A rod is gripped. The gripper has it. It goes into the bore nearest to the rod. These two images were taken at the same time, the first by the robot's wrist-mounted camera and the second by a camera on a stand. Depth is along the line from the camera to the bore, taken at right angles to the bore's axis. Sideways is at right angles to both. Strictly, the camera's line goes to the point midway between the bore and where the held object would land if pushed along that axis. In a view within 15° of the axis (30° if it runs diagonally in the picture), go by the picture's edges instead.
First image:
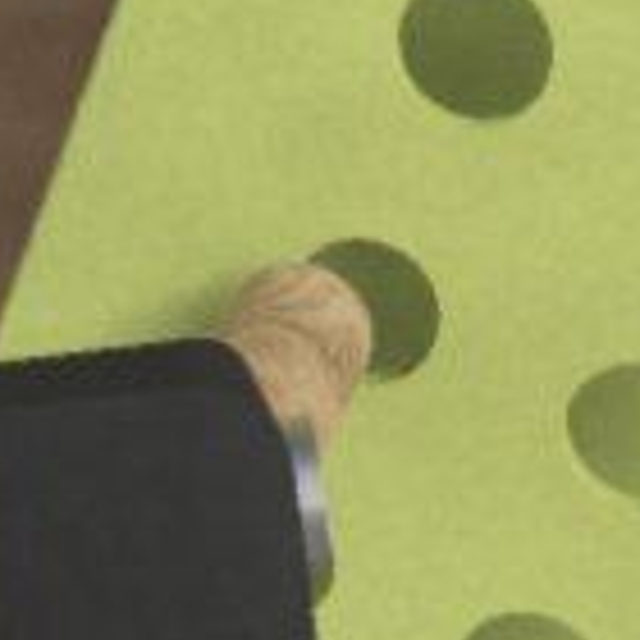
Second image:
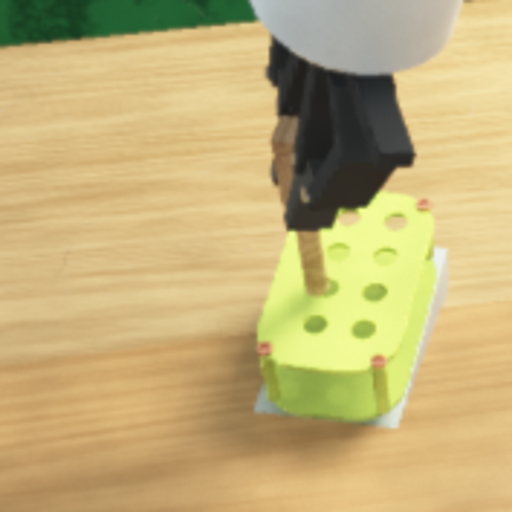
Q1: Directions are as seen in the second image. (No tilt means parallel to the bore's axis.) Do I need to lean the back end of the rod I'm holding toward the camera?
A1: No.

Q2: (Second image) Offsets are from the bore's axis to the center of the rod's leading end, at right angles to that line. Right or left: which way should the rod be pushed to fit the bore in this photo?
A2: It should be pushed to the right.

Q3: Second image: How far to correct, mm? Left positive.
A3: -3.3 mm

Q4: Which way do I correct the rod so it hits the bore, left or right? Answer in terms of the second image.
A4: right

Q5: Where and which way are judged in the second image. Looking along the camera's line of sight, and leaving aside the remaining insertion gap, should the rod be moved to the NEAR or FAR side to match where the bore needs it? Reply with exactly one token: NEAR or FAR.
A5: FAR

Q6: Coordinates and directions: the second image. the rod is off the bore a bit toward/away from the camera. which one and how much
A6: toward, 0.8 mm
